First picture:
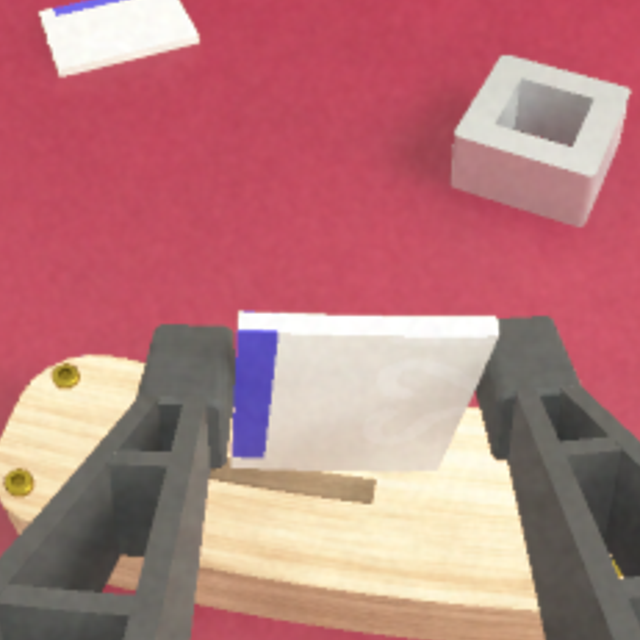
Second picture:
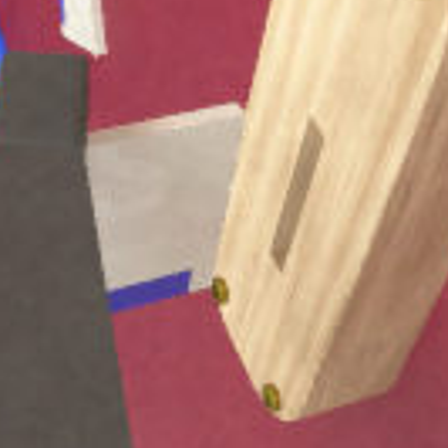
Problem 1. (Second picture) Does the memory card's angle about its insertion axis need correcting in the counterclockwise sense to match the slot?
No.
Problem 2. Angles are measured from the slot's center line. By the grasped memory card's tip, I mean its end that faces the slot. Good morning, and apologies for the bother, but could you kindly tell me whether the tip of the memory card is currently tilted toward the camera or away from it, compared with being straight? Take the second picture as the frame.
Away
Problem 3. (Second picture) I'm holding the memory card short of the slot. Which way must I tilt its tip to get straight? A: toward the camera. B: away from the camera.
A
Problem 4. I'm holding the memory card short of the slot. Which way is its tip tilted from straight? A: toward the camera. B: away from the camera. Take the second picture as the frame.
B
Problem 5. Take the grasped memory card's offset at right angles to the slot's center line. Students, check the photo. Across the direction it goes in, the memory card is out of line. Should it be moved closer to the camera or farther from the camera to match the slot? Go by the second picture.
Farther
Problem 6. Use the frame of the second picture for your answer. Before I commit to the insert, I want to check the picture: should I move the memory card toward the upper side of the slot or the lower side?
Move it toward the lower side in the picture.
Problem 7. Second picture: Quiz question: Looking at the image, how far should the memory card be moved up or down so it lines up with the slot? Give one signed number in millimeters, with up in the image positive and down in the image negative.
-2 mm
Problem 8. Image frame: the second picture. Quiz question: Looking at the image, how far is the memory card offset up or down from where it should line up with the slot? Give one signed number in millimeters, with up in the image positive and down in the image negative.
+2 mm
